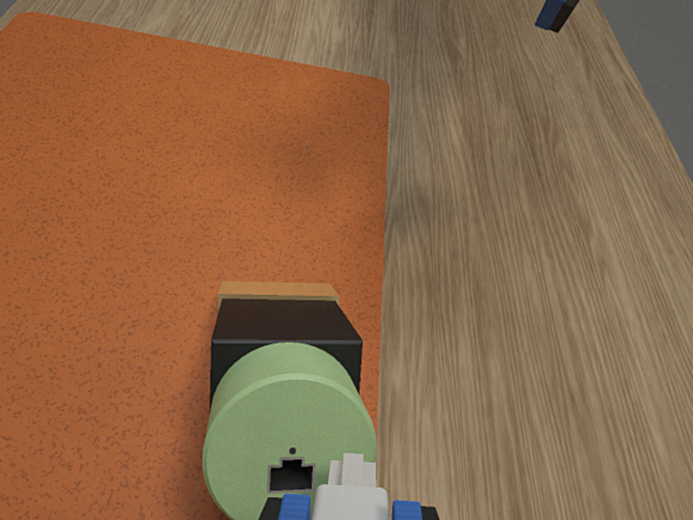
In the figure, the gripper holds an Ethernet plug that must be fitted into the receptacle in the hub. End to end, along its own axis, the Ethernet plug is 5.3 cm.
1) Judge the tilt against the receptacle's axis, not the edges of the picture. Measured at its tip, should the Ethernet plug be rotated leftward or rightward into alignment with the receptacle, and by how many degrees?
Leftward, 12°
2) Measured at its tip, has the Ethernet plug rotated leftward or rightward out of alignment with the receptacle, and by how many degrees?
Rightward, 12°
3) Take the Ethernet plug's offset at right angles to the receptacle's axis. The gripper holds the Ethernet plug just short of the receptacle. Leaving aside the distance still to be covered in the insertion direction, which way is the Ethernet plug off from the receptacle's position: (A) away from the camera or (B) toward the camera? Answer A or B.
B
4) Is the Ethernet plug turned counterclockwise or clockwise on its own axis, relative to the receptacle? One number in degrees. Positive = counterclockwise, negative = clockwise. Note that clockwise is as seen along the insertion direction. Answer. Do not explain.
1
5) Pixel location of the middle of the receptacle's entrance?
x=291, y=478
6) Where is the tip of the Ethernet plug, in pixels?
x=352, y=472
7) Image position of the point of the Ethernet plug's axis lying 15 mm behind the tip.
x=351, y=508
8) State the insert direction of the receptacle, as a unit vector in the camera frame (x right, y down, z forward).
[-0.17, -0.15, 0.97]
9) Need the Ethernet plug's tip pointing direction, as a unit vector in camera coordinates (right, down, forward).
[0.04, -0.16, 0.99]
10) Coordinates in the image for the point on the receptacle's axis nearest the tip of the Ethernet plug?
x=295, y=514
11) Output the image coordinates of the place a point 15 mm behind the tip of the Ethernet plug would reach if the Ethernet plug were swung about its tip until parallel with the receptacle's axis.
x=364, y=507
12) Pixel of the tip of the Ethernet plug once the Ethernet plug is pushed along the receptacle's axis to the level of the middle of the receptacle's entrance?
x=342, y=441
